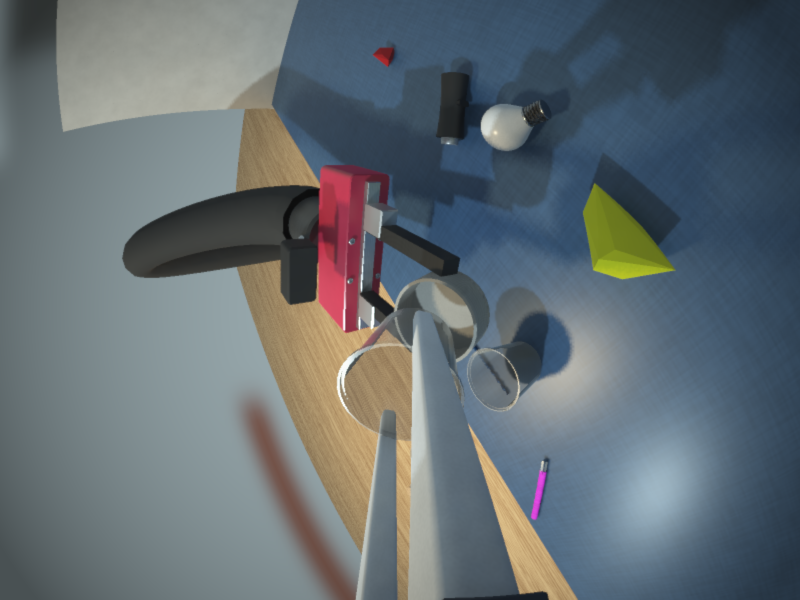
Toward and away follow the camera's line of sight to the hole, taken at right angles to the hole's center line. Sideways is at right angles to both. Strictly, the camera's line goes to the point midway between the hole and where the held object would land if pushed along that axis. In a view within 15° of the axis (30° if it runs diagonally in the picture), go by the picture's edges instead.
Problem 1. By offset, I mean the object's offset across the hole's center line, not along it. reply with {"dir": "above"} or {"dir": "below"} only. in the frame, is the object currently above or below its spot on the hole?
{"dir": "below"}
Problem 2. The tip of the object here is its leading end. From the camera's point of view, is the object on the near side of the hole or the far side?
The far side.
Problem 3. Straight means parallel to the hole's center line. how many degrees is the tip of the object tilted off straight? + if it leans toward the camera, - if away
-12°
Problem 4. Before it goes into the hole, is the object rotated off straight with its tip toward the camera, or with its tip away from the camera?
It's rotated with its tip away from the camera.
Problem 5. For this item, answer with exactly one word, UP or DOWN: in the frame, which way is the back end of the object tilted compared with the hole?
DOWN
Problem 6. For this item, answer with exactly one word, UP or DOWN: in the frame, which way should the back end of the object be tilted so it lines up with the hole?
UP
